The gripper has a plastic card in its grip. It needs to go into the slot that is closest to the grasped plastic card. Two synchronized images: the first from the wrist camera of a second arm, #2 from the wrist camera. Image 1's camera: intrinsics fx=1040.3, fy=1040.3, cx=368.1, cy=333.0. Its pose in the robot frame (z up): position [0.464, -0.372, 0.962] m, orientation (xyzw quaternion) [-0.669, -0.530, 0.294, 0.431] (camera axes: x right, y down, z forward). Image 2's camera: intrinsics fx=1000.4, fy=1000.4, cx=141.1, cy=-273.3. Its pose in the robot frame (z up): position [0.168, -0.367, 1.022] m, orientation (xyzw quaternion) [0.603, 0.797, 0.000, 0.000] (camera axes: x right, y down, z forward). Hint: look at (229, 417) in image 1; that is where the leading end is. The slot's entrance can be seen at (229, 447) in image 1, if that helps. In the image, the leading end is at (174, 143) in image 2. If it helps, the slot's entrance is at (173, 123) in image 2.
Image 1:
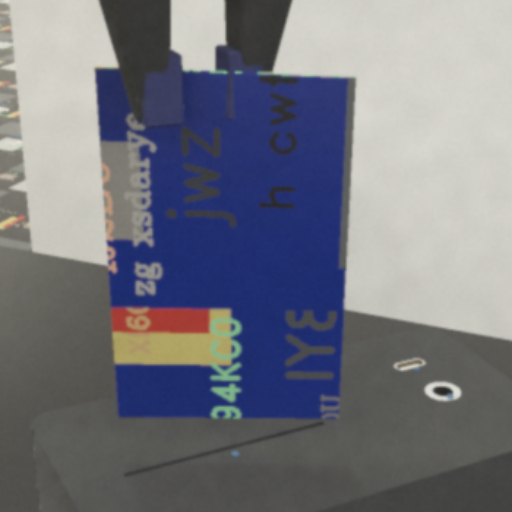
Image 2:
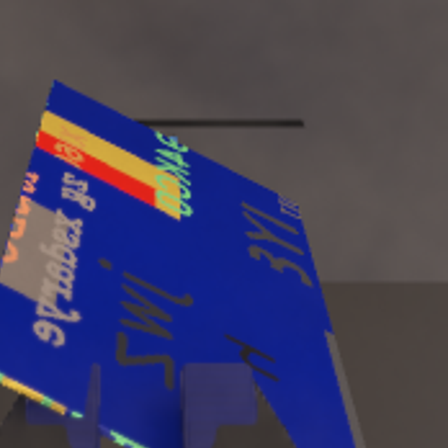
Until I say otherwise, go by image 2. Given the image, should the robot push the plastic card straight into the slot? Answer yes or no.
No. Turn the plastic card 26.9 degrees counterclockwise, as seen from its rear end. Then guide it straight in.

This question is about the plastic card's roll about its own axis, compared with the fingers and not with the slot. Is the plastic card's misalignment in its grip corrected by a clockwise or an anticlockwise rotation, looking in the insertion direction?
Anticlockwise

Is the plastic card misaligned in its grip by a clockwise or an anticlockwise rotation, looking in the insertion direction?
Clockwise

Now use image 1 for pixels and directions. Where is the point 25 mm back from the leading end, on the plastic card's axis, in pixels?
(228, 328)

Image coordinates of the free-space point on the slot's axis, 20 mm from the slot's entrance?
(229, 378)

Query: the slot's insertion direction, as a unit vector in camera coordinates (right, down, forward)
[-0.06, 0.89, 0.46]

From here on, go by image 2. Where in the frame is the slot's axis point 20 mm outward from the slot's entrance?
(176, 165)

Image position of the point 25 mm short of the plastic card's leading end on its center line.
(176, 205)

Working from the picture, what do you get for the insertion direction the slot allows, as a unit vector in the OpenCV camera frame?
[0.00, 0.00, 1.00]

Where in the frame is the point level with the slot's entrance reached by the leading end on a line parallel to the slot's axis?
(173, 124)

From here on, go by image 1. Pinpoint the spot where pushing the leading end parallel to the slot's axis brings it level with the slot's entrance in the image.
(229, 448)

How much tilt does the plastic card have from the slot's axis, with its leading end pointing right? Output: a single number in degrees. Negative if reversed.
+0.5
